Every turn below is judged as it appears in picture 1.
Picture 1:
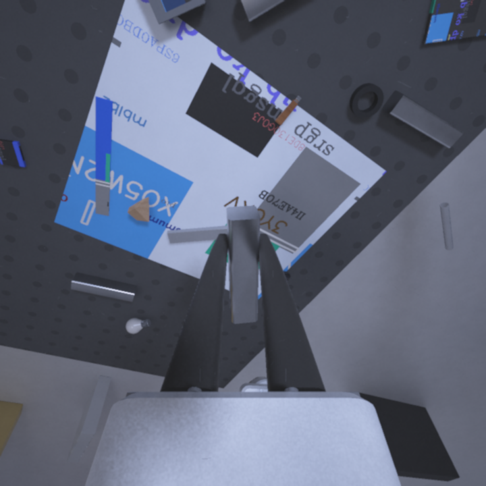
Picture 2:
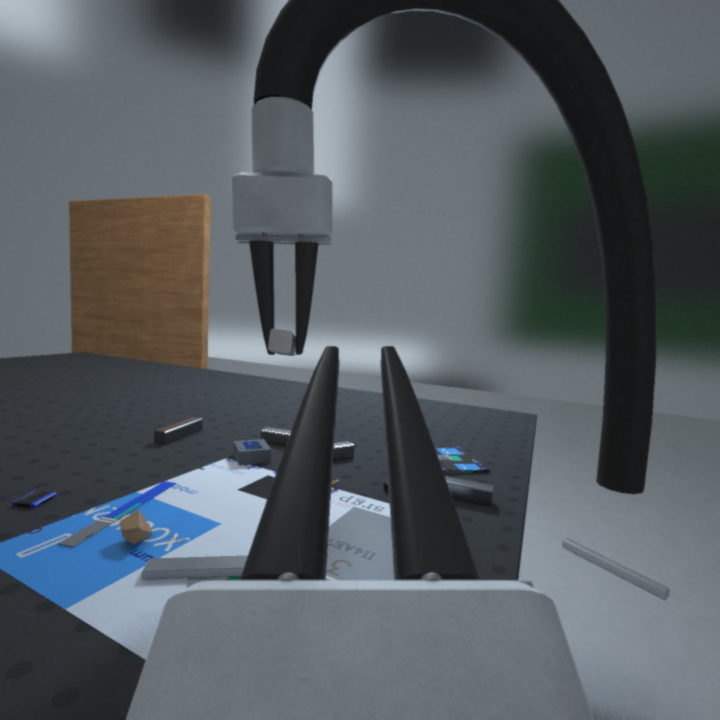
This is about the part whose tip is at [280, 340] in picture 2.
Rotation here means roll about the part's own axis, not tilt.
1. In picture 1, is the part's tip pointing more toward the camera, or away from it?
away
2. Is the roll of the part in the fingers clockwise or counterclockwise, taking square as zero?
counterclockwise
